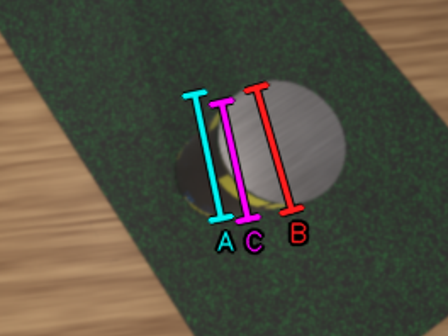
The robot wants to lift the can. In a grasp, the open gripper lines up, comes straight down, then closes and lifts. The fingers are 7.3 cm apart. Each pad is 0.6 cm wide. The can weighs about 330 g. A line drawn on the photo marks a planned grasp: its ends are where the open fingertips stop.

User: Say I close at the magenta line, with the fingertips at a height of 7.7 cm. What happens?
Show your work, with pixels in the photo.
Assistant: Open fingertips: (221, 102) and (248, 219)
Way in: clear.
The fingers overlap it by 4.5 cm from their tips.
Width at the pads: 6.4 cm
Once gripped, the pads press on it about 10° from head-on.
Weight: about 330 g
Center of mass: (243, 160), 1.2 cm horizontally from the middle of where it's gripped
The pads can hold that.
Answer: It's held firmly, and lifts cleanly.
